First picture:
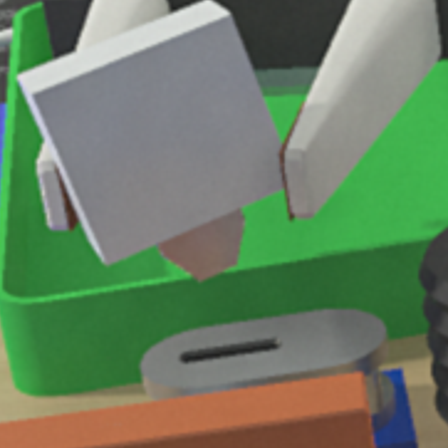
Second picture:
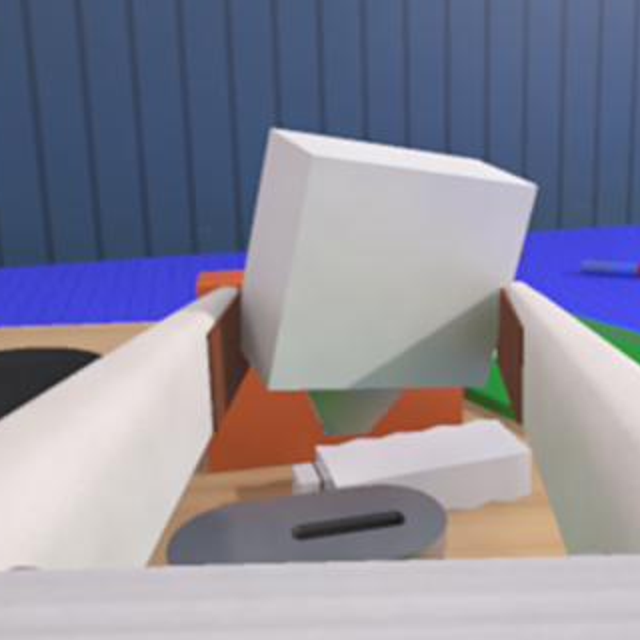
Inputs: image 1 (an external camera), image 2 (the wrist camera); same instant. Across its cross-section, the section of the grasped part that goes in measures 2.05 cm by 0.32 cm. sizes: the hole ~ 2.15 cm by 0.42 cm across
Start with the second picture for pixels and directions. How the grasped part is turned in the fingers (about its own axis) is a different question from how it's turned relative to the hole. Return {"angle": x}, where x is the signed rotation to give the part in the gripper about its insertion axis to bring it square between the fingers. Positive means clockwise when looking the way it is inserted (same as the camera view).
{"angle": 27}
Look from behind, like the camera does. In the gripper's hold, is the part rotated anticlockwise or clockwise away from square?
It's rotated anticlockwise by 27 degrees.
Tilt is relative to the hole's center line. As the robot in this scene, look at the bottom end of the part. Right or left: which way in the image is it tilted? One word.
left
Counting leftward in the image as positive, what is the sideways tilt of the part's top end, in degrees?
-13°
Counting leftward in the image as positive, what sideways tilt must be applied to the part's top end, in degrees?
13°
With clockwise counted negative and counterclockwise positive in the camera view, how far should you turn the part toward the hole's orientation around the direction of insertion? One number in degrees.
-14°
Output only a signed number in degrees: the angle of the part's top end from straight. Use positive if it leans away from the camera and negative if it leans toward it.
-3
